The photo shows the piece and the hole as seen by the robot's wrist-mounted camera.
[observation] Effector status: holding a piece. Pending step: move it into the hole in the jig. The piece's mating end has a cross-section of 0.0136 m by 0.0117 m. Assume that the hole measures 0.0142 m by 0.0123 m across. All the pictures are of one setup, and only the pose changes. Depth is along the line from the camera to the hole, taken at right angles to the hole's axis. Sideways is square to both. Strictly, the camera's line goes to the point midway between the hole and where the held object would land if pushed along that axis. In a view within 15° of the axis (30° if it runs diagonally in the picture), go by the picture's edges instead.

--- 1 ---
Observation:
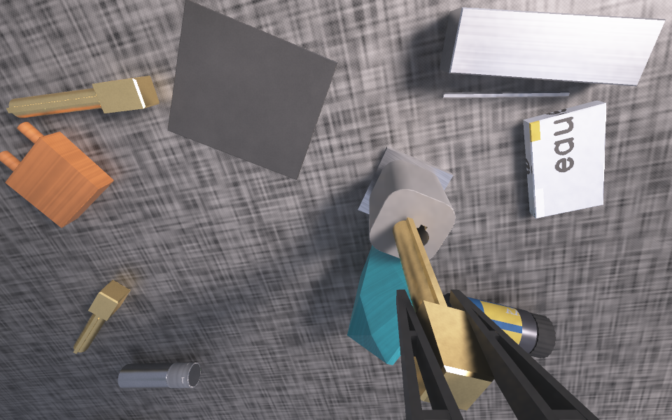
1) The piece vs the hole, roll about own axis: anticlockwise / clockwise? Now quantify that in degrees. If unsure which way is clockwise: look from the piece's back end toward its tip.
anticlockwise, 2°

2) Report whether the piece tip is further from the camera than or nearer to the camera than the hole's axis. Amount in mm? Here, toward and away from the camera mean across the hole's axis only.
nearer, 7.0 mm

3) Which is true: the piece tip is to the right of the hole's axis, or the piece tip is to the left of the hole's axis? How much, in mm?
left, 5.8 mm

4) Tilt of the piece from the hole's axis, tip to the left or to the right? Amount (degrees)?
left, 5°
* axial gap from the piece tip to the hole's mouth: 0.7 mm

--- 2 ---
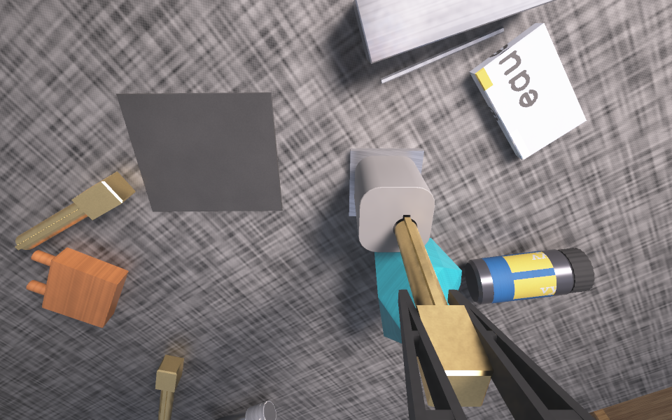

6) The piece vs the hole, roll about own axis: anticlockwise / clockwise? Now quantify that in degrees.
0°

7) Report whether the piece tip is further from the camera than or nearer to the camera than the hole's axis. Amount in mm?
0.0 mm

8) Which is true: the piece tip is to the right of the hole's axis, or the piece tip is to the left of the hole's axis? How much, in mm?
0.0 mm

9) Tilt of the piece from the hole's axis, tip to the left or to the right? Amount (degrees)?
0°
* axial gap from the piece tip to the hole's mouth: 1.1 mm

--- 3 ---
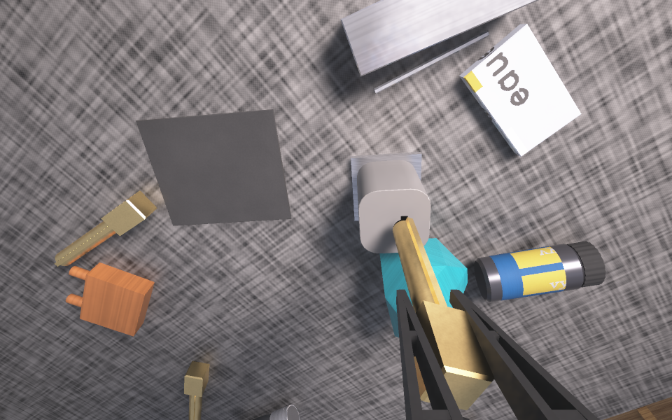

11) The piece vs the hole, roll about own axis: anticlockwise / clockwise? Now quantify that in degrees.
clockwise, 23°

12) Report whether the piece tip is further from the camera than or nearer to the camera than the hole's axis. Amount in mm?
nearer, 4.6 mm

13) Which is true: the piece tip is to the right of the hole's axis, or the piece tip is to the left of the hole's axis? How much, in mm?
left, 0.4 mm

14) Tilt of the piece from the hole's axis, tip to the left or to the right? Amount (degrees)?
left, 2°
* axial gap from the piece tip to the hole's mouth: 7.5 mm

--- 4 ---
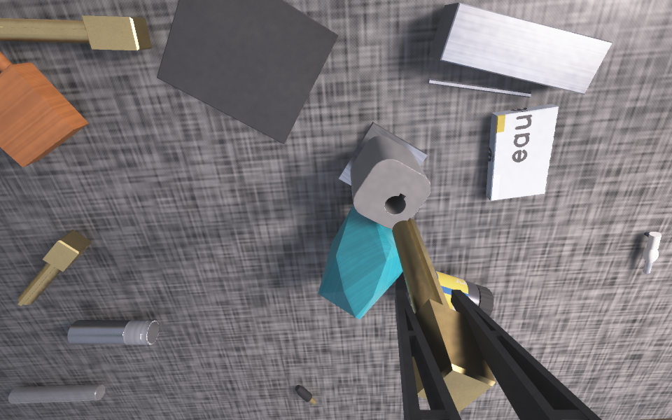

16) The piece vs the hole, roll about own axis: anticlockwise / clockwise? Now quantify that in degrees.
0°

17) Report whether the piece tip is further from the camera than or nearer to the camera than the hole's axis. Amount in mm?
nearer, 0.2 mm

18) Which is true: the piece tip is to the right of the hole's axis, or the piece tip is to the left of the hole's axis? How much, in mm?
right, 0.1 mm

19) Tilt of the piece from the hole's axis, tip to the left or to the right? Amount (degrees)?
0°
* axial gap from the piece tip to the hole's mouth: 27.1 mm

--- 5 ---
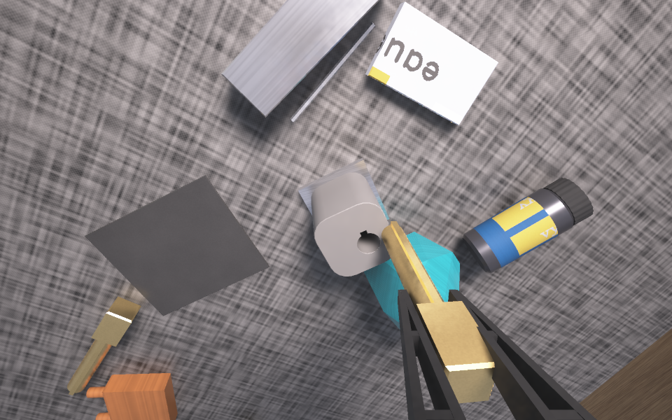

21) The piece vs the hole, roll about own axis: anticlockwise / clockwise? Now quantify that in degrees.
clockwise, 25°

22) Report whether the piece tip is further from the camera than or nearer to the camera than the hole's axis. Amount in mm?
nearer, 0.2 mm

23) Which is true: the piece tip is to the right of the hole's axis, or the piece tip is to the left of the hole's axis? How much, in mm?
right, 13.2 mm

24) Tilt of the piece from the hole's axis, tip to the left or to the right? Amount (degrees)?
0°
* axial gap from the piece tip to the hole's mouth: 0.2 mm
